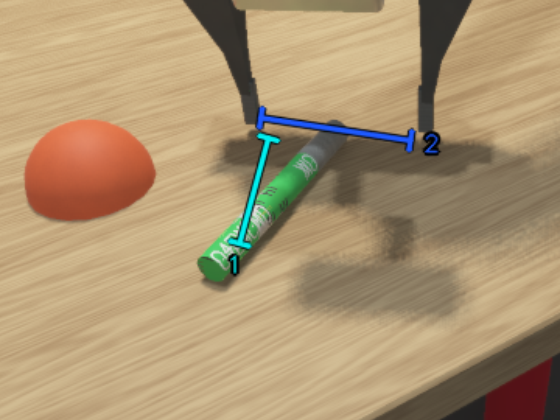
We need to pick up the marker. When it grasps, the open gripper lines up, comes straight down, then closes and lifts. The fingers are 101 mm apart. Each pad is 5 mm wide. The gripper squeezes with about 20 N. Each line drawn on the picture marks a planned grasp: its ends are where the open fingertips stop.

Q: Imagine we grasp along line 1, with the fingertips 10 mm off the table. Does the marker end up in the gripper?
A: No.
